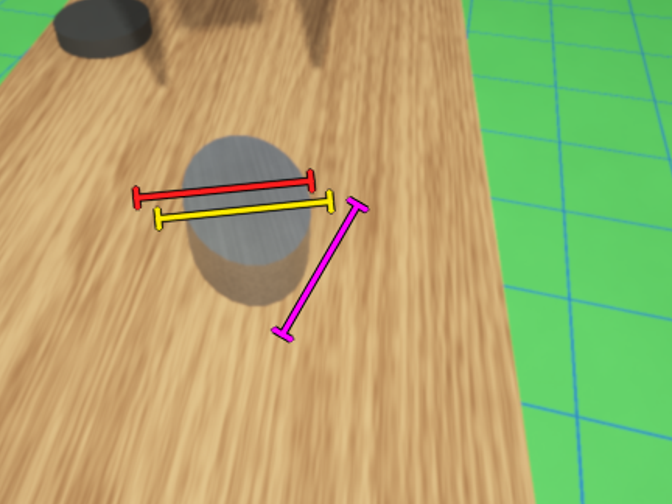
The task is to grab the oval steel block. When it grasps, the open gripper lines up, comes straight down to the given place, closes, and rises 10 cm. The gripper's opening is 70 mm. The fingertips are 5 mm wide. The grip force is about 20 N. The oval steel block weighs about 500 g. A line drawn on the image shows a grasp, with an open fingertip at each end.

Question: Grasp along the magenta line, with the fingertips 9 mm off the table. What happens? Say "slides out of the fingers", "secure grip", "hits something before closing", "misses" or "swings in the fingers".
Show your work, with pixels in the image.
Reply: Open fingertips: (282, 334) and (357, 204)
Way in: clear.
Between the pads: nothing. They close 4 mm to the side of it.
Answer: misses
